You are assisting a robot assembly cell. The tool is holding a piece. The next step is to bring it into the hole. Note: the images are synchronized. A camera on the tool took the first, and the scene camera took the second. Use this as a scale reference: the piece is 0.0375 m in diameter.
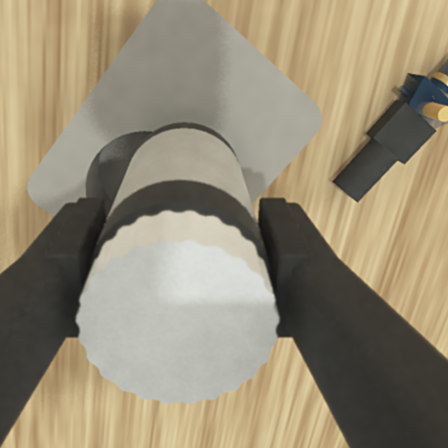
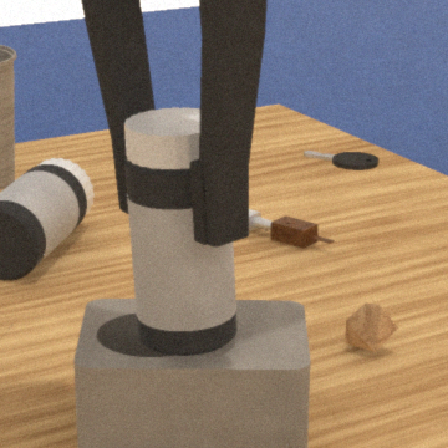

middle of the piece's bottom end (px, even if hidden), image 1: (185, 175)
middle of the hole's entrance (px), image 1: (147, 192)
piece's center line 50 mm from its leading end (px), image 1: (181, 241)
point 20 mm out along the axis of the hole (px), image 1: (143, 212)
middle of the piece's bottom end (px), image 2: (188, 337)
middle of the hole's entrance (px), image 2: (153, 333)
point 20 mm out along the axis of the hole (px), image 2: (152, 285)
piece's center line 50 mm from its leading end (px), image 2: (180, 212)
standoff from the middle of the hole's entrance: 1.5 mm
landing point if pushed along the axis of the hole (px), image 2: (188, 340)
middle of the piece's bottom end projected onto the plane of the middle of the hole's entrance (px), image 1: (184, 174)
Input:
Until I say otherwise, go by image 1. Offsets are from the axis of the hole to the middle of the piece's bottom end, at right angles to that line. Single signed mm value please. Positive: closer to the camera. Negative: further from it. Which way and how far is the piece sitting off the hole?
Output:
7.9
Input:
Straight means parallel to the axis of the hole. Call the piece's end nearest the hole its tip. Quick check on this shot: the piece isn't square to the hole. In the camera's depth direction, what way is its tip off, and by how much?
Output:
Toward the camera, 2.6°
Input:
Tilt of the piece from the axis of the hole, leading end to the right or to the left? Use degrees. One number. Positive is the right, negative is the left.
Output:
1.3
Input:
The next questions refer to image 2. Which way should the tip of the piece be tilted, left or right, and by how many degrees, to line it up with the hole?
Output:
Left, 2.9 degrees
